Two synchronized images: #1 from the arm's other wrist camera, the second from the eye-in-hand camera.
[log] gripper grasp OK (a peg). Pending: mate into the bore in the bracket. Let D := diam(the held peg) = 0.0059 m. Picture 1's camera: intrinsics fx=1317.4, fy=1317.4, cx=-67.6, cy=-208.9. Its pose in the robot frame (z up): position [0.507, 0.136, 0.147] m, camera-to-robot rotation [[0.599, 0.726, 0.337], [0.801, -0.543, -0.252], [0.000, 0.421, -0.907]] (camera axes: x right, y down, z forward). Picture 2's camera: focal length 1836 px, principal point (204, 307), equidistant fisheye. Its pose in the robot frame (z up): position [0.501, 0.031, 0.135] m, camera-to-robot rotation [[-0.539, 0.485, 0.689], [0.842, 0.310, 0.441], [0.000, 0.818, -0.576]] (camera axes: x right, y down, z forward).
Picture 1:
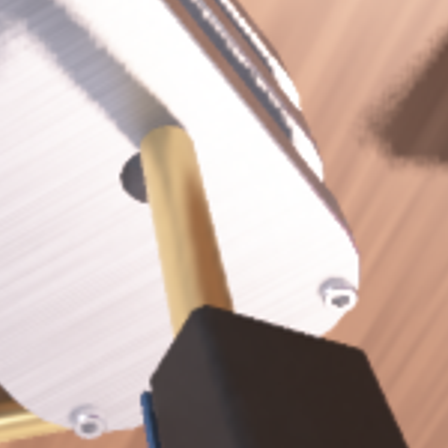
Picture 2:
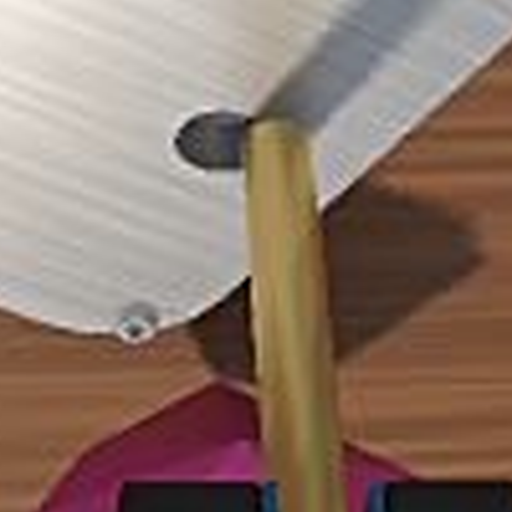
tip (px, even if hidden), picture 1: (166, 144)
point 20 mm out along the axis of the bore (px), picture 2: (223, 336)
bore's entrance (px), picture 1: (156, 175)
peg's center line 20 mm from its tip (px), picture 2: (291, 325)
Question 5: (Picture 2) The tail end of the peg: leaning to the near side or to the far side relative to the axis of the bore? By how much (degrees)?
3 deg to the near side
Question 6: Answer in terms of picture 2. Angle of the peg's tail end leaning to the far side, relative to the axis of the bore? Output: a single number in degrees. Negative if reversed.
-3
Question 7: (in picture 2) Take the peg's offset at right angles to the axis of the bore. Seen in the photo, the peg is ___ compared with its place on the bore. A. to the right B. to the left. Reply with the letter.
A
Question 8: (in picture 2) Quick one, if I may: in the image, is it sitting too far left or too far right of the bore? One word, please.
right
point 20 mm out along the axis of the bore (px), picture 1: (189, 318)
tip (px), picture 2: (275, 137)
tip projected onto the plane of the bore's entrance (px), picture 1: (165, 143)
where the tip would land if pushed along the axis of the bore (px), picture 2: (275, 135)
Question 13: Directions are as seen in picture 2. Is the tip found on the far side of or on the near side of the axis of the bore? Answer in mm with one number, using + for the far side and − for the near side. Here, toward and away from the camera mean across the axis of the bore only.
-0.8
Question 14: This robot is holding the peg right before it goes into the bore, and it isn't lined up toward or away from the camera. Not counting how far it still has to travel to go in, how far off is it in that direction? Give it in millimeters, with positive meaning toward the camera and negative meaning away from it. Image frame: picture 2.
+0.8 mm
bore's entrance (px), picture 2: (222, 142)
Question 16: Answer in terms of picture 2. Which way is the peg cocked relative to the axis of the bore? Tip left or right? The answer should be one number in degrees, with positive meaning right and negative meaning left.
-2
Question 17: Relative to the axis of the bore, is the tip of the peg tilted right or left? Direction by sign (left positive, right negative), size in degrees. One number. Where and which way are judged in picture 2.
2
